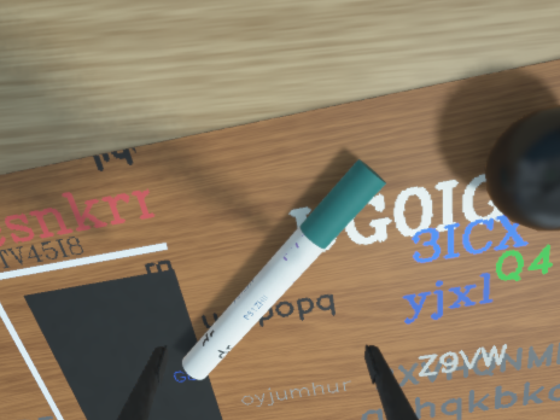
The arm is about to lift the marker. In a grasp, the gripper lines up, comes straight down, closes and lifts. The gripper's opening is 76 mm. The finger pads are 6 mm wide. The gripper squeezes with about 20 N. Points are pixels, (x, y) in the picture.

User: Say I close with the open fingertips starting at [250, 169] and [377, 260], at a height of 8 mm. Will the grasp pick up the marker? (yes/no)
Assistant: yes
